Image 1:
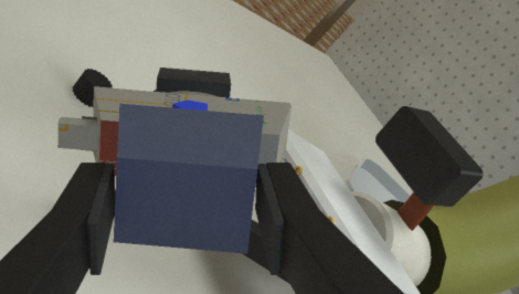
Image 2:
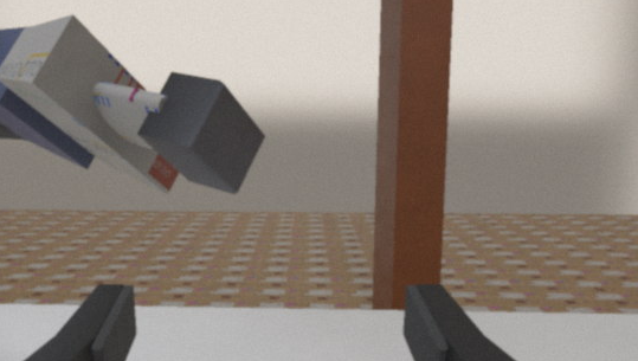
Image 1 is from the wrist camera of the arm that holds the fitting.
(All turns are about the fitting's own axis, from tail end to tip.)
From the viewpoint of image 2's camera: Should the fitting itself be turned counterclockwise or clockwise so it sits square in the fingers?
Clockwise

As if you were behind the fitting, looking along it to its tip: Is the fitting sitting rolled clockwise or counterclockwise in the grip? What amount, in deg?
Clockwise, 4.4°

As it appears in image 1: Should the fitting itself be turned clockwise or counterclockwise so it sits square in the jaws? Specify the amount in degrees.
Counterclockwise, 4.4°

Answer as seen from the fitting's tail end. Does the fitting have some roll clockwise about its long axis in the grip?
Yes
